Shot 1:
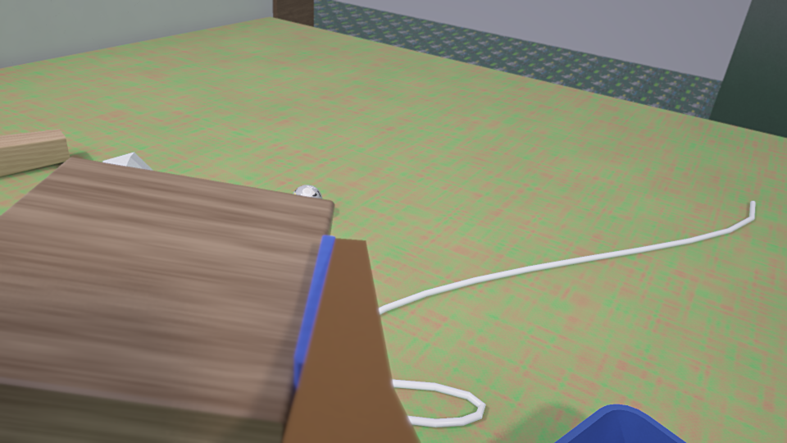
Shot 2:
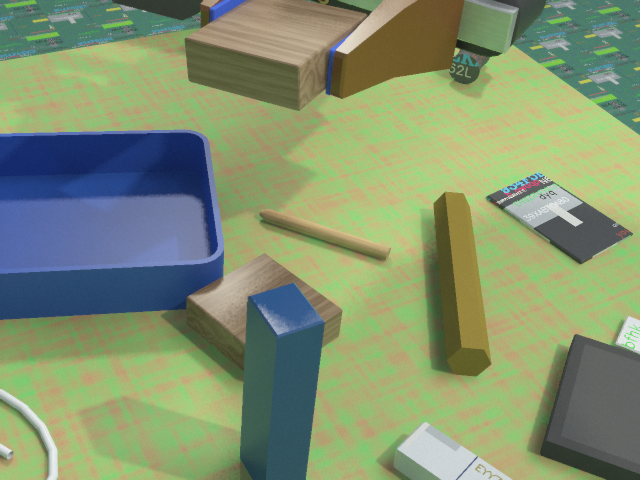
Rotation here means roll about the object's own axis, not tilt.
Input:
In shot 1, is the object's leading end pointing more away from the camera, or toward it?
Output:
Away
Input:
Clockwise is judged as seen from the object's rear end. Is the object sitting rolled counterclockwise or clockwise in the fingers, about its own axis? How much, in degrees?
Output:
5.8° clockwise
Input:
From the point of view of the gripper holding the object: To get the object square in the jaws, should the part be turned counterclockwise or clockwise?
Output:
Counterclockwise
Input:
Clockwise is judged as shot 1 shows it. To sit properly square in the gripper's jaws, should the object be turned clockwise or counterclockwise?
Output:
Counterclockwise
